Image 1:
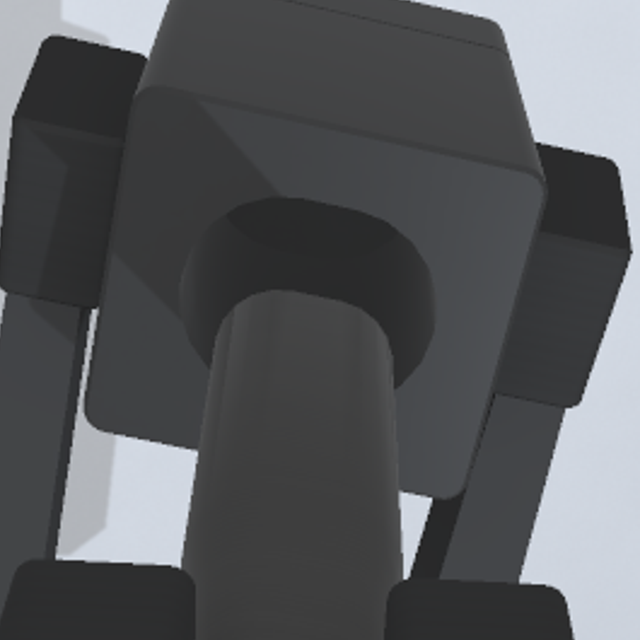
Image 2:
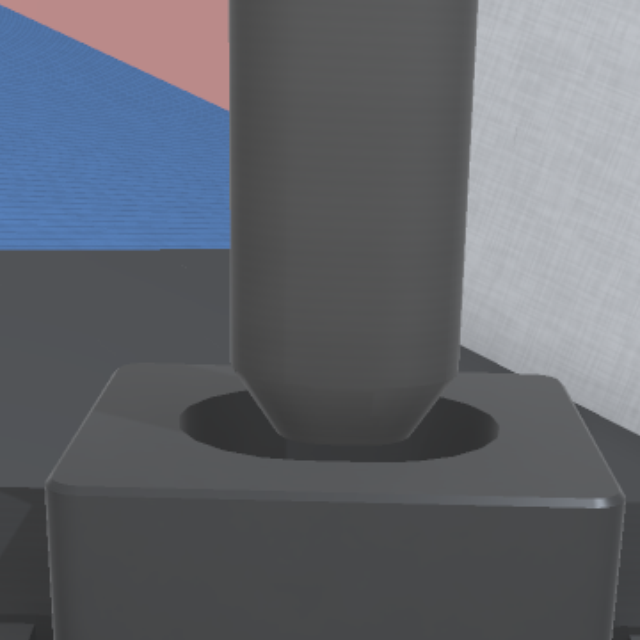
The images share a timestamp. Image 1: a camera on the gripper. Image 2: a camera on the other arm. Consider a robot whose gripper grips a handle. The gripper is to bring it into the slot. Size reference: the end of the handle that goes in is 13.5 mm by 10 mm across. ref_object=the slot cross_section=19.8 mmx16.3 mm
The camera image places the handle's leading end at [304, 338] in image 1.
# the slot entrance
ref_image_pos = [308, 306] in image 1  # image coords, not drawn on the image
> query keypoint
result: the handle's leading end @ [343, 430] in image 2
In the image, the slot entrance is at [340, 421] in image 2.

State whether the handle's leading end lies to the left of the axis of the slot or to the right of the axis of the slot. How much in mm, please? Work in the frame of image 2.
right, 0.2 mm
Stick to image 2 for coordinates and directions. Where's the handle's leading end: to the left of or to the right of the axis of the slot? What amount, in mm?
right, 0.2 mm
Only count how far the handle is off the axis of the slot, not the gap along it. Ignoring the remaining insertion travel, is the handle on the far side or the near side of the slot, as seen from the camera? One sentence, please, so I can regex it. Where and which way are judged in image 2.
It is on the near side.
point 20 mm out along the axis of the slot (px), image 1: [302, 411]
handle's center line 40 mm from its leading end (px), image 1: [292, 585]
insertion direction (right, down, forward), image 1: [0.00, -0.52, 0.85]
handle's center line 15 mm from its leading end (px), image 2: [349, 174]
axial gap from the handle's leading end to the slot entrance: 0.2 mm
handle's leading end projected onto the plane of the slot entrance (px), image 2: [343, 433]
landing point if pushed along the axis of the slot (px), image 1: [304, 337]
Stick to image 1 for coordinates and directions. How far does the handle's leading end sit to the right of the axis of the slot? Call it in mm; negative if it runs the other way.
-0.2
